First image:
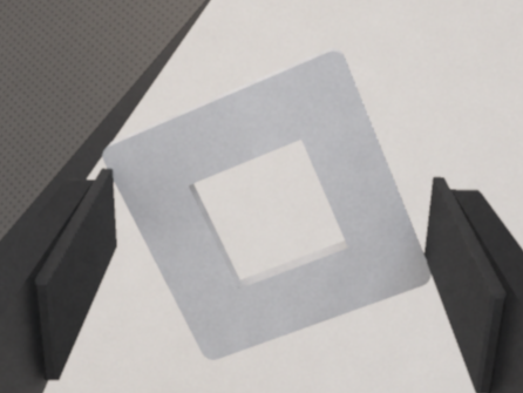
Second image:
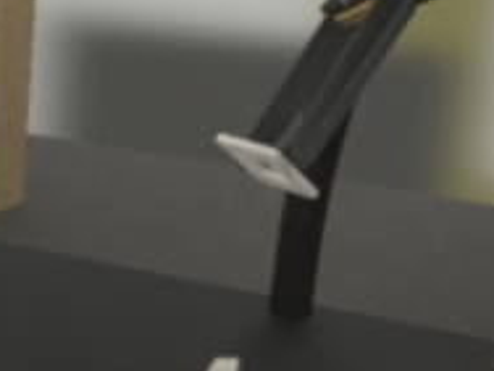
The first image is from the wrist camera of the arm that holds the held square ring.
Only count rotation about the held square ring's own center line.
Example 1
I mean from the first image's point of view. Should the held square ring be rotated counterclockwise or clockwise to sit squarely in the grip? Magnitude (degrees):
Clockwise, 25°
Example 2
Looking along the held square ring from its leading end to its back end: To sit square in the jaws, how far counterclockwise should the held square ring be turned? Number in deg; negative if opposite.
25
